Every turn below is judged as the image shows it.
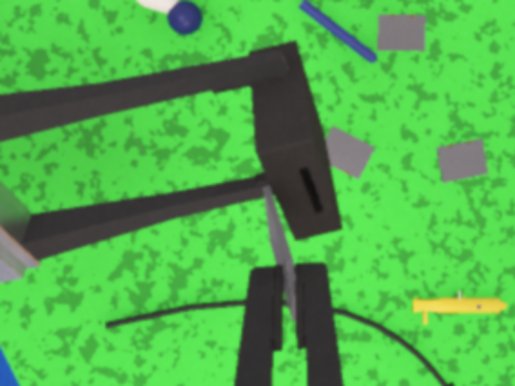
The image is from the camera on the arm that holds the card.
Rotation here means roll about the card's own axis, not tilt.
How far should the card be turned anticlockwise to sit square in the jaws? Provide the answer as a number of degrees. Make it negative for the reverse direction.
0

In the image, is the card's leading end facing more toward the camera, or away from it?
Away
